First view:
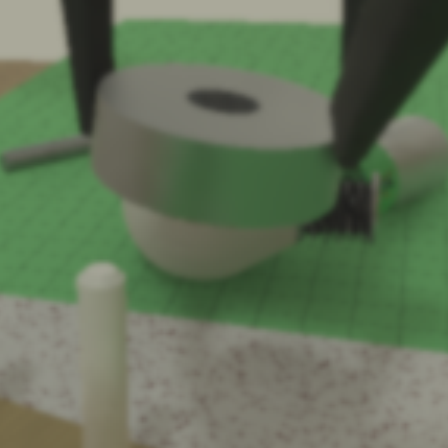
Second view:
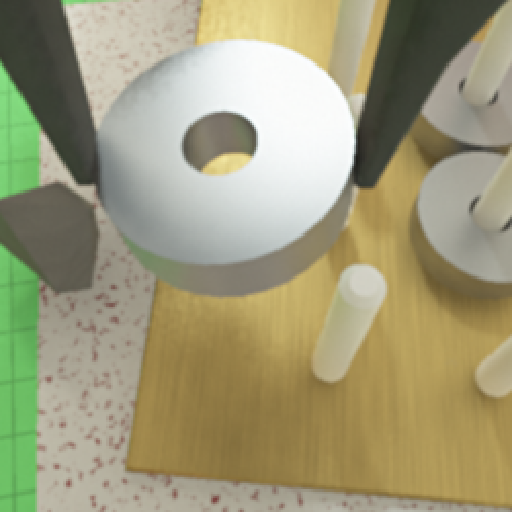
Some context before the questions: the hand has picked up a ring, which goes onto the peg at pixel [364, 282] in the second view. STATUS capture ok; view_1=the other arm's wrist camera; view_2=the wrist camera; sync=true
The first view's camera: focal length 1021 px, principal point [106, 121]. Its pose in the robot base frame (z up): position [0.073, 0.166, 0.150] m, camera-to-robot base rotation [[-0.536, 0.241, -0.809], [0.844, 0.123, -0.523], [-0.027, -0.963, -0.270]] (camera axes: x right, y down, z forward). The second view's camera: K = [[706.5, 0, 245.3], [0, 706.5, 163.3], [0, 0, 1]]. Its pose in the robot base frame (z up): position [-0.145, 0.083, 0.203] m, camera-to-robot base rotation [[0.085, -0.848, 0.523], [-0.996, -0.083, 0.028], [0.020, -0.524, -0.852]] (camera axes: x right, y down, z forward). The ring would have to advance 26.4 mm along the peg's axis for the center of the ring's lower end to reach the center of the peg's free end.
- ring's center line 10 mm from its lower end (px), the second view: [224, 154]
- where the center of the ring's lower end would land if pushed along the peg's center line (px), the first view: [211, 310]

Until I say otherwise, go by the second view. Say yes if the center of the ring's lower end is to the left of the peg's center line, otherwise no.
yes

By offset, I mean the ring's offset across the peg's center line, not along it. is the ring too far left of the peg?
yes
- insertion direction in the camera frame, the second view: [-0.02, 0.52, 0.85]
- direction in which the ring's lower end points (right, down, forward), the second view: [0.13, 0.52, 0.84]

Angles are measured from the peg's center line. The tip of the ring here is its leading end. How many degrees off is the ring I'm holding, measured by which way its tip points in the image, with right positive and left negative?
9°
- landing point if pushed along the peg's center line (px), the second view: [232, 245]
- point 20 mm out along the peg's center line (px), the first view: [98, 175]
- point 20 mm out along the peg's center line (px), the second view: [381, 241]

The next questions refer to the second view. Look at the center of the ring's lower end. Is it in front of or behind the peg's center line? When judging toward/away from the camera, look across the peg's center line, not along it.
behind

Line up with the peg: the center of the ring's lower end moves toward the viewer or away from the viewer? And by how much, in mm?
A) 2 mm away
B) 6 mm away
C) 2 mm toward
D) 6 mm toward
C
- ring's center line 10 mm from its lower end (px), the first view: [220, 122]
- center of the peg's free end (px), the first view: [101, 269]
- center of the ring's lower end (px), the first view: [212, 175]
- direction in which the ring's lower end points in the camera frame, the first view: [-0.11, 0.94, 0.33]
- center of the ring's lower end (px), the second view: [232, 183]

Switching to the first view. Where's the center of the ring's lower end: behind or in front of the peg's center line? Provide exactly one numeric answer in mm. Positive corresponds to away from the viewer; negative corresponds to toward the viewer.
-19

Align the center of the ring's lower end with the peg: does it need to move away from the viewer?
yes

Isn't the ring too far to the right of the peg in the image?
Yes

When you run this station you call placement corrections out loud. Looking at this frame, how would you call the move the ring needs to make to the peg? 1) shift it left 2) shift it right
1
